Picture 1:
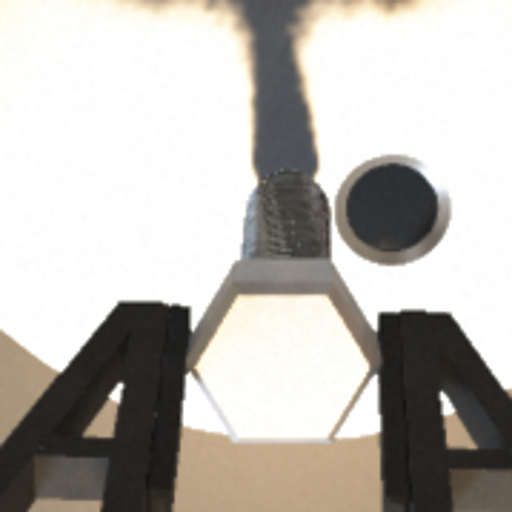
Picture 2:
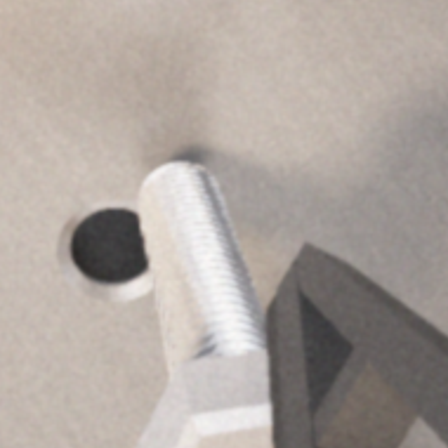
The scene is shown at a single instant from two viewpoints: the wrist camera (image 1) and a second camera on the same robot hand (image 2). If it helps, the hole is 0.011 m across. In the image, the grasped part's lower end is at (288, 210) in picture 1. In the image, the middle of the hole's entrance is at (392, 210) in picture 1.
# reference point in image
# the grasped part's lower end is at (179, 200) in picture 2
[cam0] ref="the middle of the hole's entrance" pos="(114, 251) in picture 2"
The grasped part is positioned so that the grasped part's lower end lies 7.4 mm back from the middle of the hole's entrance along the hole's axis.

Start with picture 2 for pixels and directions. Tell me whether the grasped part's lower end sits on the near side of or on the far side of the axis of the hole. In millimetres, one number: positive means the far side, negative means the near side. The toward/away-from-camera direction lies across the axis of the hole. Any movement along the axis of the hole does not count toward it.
-10
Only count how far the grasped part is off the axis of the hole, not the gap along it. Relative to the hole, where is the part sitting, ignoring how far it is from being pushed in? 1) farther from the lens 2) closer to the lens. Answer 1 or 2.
2
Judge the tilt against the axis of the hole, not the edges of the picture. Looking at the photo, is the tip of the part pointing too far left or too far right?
It's pointing too far left.
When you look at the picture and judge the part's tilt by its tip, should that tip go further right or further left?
The tip should go further right.
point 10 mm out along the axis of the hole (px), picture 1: (397, 238)
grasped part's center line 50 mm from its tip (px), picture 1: (283, 356)
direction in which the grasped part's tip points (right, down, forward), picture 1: [-0.02, -0.29, 0.96]
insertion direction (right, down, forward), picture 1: [-0.04, -0.34, 0.94]
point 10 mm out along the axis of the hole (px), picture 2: (115, 291)
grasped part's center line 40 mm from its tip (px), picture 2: (233, 401)
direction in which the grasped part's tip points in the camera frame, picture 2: [-0.16, -0.31, 0.94]
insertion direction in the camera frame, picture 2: [-0.11, -0.30, 0.95]
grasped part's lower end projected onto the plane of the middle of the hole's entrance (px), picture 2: (175, 174)
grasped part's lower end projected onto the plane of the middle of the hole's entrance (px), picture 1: (287, 190)
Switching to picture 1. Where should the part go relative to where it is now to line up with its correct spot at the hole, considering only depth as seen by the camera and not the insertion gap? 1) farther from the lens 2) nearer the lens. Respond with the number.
1
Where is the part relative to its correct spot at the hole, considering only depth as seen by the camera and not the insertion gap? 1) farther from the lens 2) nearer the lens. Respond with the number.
2
